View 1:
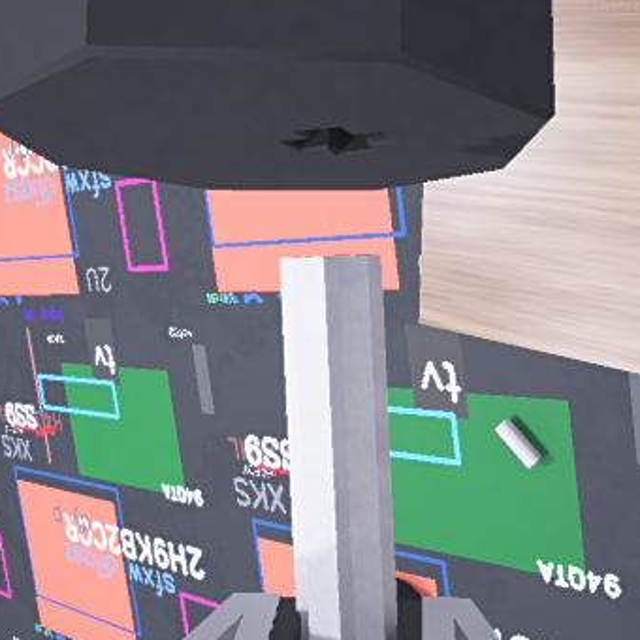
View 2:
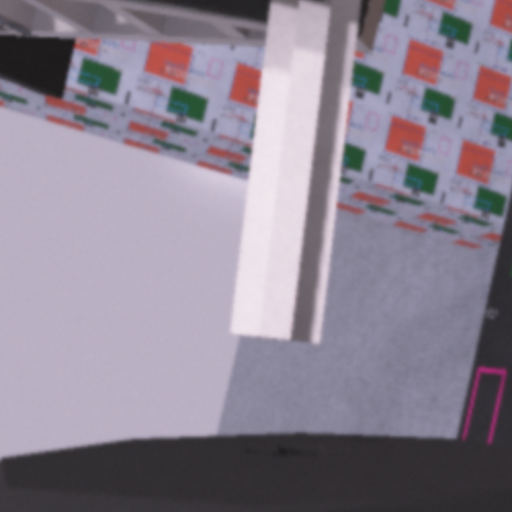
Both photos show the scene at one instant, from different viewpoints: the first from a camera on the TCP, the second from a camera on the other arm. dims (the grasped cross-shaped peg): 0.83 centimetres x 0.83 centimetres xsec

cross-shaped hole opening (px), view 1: [339, 142]
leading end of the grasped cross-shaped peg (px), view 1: [330, 256]
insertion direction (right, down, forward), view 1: [-0.01, -0.99, 0.10]
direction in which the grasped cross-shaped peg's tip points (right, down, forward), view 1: [-0.04, -1.00, -0.02]
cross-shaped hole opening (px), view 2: [297, 450]
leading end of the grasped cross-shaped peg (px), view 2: [275, 338]
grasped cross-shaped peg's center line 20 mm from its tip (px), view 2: [300, 128]
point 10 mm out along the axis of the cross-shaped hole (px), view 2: [298, 343]
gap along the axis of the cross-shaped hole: 10.5 mm
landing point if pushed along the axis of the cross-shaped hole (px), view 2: [275, 450]
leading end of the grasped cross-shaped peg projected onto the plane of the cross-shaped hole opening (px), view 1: [330, 136]
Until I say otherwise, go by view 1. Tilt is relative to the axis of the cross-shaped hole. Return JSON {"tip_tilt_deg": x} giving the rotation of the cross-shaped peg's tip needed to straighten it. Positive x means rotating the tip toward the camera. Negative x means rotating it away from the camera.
{"tip_tilt_deg": -6.4}
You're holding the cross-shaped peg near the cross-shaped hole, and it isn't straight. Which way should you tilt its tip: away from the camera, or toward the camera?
away
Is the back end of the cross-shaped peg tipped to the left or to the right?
right
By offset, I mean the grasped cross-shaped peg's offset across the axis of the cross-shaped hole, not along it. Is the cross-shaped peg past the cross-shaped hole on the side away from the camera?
No
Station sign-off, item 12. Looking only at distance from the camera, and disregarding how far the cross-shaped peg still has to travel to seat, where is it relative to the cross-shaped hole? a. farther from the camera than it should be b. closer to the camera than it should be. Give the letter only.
b
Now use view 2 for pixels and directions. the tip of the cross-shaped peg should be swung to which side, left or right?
right
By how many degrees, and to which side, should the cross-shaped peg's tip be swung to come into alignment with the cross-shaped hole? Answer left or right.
6.8 degrees, right
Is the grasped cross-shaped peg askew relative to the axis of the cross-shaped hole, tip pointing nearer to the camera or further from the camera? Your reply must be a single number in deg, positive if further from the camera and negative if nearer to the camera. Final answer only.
+0.6
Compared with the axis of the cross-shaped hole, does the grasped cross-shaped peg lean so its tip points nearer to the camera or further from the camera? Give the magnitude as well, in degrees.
further, 0.6 degrees
